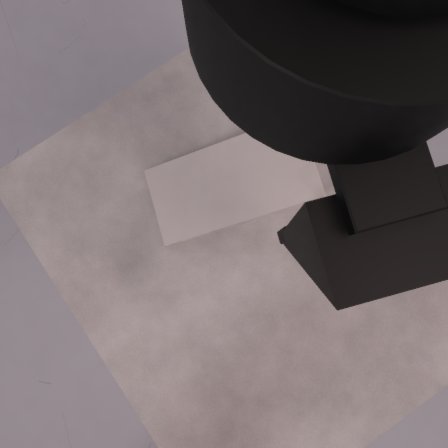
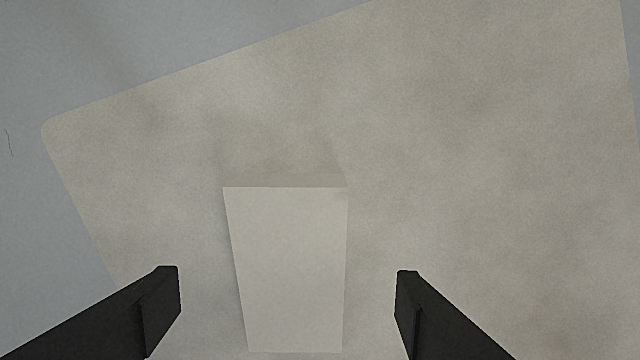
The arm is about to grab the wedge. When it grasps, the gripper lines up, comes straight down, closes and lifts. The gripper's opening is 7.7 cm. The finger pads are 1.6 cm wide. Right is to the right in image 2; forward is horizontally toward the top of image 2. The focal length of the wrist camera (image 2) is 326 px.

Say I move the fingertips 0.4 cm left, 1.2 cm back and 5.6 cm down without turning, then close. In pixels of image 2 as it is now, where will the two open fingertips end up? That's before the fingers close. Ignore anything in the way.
[219, 252] and [364, 255]

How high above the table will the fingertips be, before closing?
0.8 cm

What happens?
It's held firmly, and lifts cleanly.
